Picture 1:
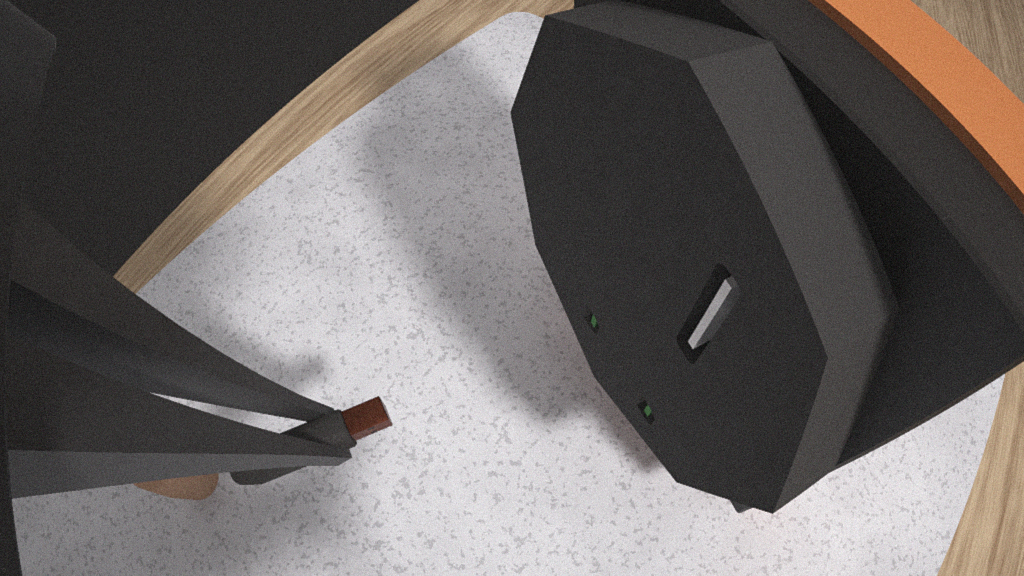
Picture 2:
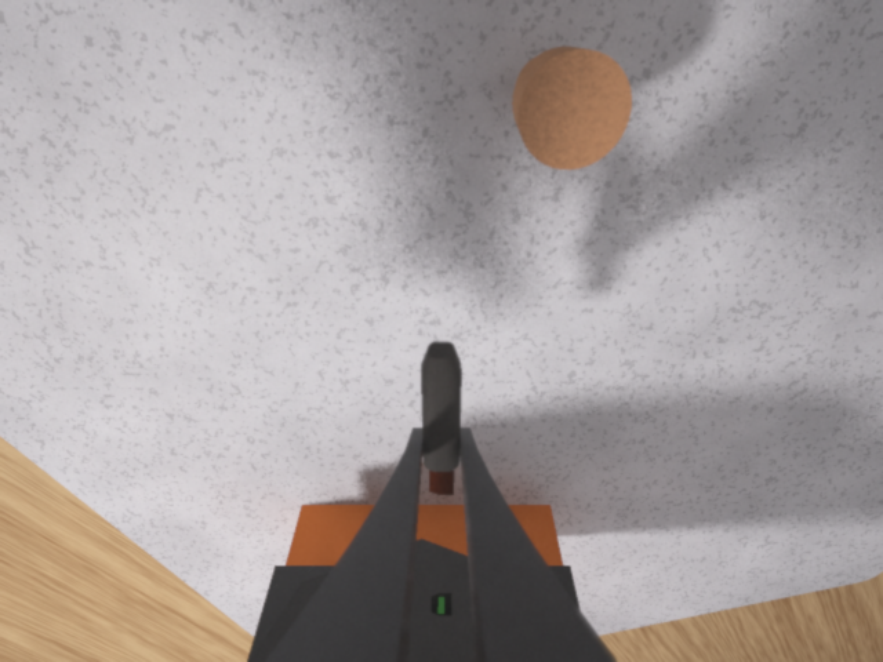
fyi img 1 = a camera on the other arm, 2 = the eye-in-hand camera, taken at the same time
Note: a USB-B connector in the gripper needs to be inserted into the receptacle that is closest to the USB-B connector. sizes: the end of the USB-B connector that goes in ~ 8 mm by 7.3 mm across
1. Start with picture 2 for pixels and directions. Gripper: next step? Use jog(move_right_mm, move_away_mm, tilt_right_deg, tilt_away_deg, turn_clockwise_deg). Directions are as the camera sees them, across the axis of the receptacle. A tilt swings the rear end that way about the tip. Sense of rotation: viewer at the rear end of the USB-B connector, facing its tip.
jog(-0.1, -0.1, 0, 0, 0)
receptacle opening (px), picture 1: (591, 321)
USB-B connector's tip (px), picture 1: (386, 411)
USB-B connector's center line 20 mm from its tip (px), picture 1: (323, 437)
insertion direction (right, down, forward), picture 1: [0.90, -0.38, 0.21]
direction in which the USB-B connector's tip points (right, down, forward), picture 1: [0.90, -0.38, 0.21]
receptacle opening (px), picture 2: (441, 604)
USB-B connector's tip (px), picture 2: (441, 484)
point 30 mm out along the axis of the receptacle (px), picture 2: (441, 556)
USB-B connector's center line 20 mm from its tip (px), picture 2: (441, 436)
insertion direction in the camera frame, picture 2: [0.00, 0.84, 0.55]
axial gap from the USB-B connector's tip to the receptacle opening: 66.2 mm
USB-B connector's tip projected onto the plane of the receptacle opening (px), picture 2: (441, 603)
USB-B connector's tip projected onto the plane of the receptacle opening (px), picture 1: (591, 321)
